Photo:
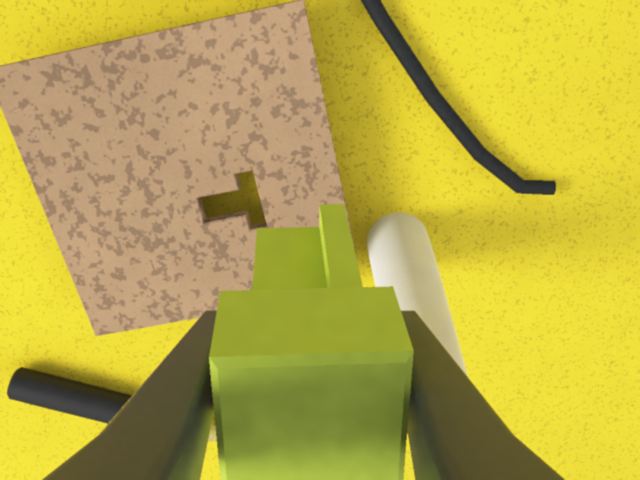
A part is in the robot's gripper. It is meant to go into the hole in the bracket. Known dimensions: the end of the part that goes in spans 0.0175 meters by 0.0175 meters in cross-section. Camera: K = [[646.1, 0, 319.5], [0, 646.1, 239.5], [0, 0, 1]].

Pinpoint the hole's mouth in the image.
(230, 205)

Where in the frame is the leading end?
(300, 243)

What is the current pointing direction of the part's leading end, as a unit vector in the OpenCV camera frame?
[-0.05, -0.43, 0.90]

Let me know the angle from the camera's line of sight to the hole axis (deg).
23 degrees

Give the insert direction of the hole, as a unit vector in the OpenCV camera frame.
[0.00, -0.42, 0.91]

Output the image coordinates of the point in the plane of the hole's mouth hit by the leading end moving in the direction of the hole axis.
(305, 160)

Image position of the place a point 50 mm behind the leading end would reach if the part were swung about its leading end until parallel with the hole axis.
(290, 399)

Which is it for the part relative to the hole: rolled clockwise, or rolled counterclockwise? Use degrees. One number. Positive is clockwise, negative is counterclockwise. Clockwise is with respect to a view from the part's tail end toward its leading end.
12

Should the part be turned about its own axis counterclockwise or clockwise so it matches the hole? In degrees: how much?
counterclockwise, 12 degrees

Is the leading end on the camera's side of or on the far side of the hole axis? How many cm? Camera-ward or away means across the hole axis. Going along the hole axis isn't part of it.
camera's side, 1.82 cm
